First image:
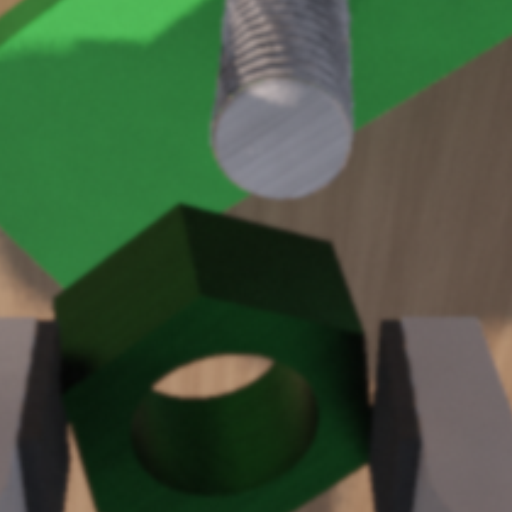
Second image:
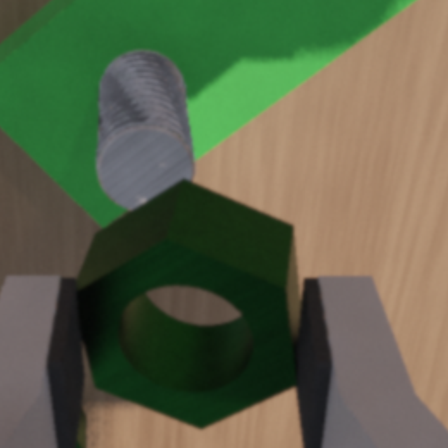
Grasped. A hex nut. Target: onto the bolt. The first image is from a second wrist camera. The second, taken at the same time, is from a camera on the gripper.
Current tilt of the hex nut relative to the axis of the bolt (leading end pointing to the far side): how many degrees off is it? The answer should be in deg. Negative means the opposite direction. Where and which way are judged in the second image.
0
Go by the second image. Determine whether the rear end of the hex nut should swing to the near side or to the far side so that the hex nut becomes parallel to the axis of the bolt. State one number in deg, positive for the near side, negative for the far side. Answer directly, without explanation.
0
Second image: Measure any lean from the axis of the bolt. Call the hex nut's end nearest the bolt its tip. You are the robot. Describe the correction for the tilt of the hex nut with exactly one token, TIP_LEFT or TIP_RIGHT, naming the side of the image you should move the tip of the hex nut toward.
TIP_LEFT
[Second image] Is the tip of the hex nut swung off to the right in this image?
Yes.
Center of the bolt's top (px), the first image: (281, 143)
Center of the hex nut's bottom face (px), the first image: (204, 330)
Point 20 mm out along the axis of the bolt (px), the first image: (277, 229)
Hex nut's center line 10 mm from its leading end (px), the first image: (216, 386)
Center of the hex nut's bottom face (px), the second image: (200, 275)
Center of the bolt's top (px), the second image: (146, 171)
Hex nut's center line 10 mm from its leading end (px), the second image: (191, 313)
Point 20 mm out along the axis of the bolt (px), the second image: (148, 225)
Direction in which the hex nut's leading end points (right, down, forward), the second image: [0.14, -0.61, 0.78]
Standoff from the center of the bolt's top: 38.5 mm
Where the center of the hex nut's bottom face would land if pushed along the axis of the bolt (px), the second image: (187, 163)
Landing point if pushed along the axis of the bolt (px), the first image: (222, 150)
